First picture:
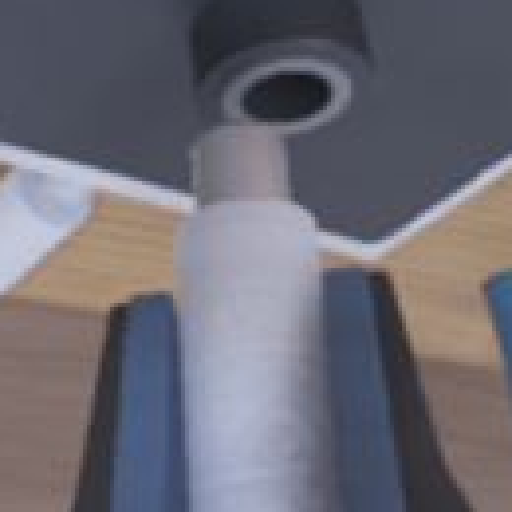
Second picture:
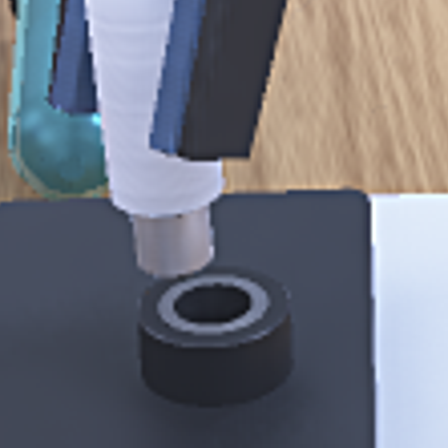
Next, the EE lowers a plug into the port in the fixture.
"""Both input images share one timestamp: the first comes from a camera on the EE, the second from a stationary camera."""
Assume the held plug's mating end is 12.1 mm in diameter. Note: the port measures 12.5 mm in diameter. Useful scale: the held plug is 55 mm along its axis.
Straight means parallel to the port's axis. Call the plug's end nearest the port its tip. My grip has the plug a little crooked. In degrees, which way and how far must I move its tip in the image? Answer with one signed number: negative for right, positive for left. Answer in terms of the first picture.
2°
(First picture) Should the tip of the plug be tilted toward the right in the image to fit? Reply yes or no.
no
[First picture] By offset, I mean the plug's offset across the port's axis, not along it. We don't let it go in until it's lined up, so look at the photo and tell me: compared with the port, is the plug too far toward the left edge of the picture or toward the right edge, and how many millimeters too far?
Toward the left edge, 7 mm
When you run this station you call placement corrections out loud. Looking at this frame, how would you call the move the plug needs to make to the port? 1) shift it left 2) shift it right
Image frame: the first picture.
2
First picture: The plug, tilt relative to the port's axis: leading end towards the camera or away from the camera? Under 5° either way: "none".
none
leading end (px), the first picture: [236, 136]
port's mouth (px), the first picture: [287, 97]
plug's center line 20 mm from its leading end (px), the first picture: [249, 277]
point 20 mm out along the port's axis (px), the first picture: [310, 231]
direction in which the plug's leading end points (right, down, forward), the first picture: [-0.07, -0.79, 0.61]
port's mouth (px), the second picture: [213, 304]
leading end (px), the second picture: [176, 266]
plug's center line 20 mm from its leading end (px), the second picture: [163, 154]
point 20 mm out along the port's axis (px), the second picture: [205, 193]
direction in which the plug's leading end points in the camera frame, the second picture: [0.07, 0.90, 0.43]
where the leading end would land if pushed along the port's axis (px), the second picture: [178, 289]
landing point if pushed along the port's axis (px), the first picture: [232, 110]
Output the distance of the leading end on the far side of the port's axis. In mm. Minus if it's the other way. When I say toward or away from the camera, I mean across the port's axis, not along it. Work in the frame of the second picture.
+5
